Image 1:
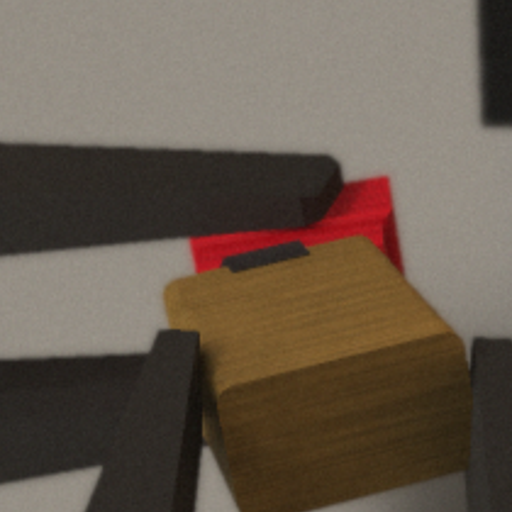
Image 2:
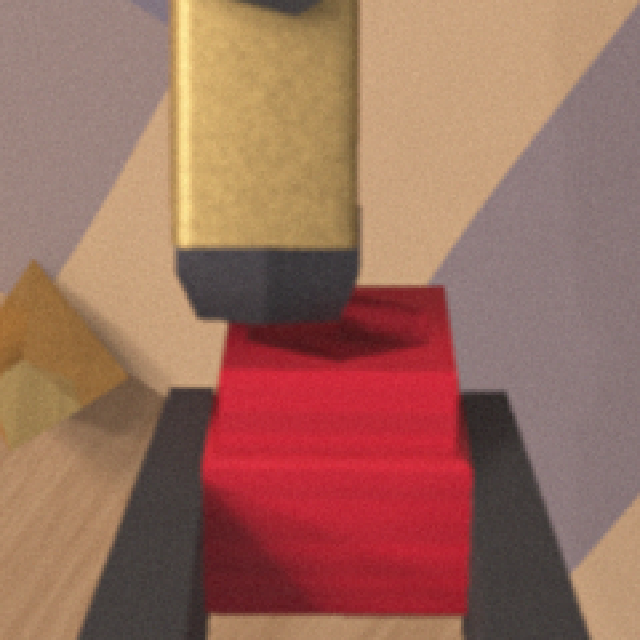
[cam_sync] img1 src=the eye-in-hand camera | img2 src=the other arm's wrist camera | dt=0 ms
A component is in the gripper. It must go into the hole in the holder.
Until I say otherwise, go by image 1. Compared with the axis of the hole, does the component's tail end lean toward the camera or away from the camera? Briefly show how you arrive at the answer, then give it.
Tip at (266, 300)
30 mm back along its center line: (323, 385)
If it were straight, that would be at (254, 400)
The difference has a component of 17.5 px toward the camera
At about 8.34 px/mm, that's 17.5 / 8.34 = 2.1 mm
Its tail end leans asin(2.1 / 30) = 4° that way, so its tip points away from the camera
=> Toward
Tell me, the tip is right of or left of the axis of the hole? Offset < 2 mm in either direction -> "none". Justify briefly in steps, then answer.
Tip at (266, 300), hole at (304, 335)
Gap along the axis ≈ 2.0 mm
Pushed straight in, it lands at (266, 294)
Its miss has a component of 41.0 px left
Scale that way ≈ 7.93 px/mm
Offset = 41.0 / 7.93 = 5.2 mm
=> Left
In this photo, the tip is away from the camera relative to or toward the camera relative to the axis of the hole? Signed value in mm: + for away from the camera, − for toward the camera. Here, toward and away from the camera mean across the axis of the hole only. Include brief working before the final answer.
Image 1: tip at (266, 300), hole at (304, 335)
Image 2: tip at (270, 317), hole at (339, 325)
Let g be the gap along the axis, d the offset away from image 1's camera, and s the offset to the right in image 1
s ≈ -5.2 mm
In image 1 it looks -4.1 mm out along the axis: 0.38 g + 0.92 d + 0.03 s = -4.1
In image 2 it looks 0.6 mm out along the axis: 0.94 g - 0.09 d + 0.33 s = 0.6
Solving: g = 2.0 mm, d = -5.1 mm
=> -5.1
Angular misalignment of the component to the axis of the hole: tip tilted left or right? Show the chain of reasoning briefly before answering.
Tip at (266, 300)
30 mm back along its center line: (323, 385)
If it were straight, that would be at (254, 400)
The difference has a component of 66.9 px right
At about 9.17 px/mm, that's 66.9 / 9.17 = 7.3 mm
Its tail end leans asin(7.3 / 30) = 14° that way, so its tip points left
=> Left
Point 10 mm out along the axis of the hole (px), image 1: (302, 367)
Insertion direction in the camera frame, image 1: [0.00, -0.40, 0.91]
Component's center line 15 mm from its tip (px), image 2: (270, 151)
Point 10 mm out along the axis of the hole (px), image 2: (340, 221)
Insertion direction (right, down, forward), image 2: [-0.02, 0.92, 0.38]
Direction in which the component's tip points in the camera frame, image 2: [-0.01, 0.99, 0.14]
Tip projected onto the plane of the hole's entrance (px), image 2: (270, 337)
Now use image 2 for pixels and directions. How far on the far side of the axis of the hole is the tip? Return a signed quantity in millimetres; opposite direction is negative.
-3.5
